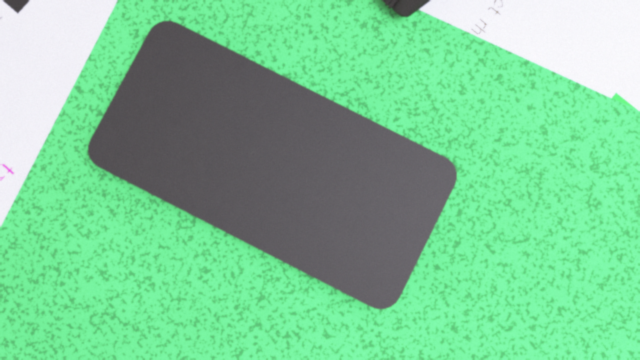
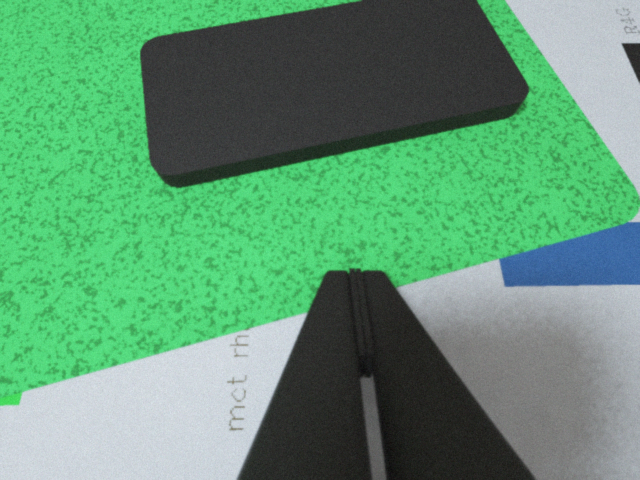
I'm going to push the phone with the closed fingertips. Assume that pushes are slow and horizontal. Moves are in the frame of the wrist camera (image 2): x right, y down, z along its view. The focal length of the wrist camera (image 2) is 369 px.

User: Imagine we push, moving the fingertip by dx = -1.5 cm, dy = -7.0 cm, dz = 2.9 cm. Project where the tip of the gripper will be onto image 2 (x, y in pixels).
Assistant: (308, 86)

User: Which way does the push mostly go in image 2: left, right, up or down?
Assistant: up

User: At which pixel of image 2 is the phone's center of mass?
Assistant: (329, 76)

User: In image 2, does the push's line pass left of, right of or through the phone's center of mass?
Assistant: Left of it

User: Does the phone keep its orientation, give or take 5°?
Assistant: No
